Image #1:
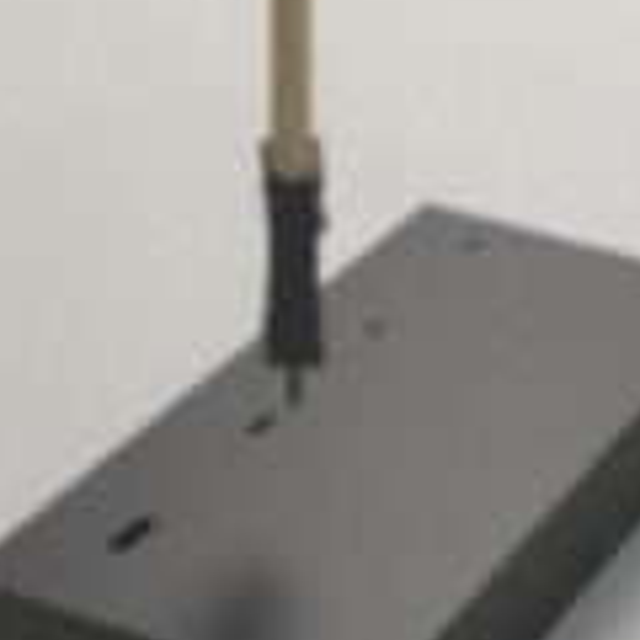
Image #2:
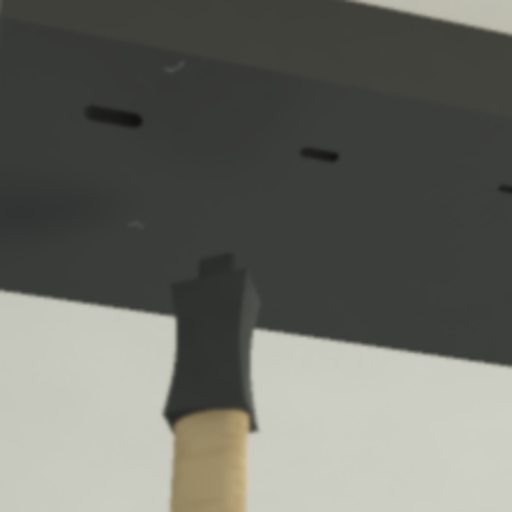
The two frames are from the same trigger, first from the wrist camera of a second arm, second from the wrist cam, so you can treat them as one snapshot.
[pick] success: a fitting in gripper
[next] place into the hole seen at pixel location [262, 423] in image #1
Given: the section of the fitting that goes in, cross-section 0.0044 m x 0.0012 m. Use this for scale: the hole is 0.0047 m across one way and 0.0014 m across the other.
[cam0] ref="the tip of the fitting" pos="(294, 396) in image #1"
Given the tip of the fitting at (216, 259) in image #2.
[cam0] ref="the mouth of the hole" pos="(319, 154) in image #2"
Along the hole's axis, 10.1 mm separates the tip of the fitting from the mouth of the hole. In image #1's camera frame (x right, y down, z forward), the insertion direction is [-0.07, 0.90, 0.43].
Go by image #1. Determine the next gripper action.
Tilt the fitting's rear end 3° right, pivoting on its tip. Roll it 30° clockwise, as seen from its rear end. Shift the fitting 2.8 mm left and 12.8 mm away from the camera. Then guide it straight in.
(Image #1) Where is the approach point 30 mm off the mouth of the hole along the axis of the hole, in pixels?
(274, 136)
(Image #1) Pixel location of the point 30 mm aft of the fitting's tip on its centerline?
(290, 91)
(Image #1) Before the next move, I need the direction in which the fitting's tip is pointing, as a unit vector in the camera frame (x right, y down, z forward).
[-0.02, 0.89, 0.46]
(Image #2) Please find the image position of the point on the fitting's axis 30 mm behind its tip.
(209, 473)
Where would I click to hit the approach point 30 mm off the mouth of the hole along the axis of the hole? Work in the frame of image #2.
(337, 361)
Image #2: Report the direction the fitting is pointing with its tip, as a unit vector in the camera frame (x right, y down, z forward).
[0.03, -0.84, 0.54]
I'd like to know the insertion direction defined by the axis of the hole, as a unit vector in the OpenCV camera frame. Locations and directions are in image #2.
[0.00, -0.86, 0.51]
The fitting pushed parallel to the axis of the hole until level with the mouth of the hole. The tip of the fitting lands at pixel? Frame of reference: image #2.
(215, 196)
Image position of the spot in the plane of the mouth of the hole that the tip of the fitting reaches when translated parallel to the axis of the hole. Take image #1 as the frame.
(289, 493)
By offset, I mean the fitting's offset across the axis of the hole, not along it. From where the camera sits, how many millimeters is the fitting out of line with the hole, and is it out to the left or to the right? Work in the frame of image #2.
12.2 mm, to the left
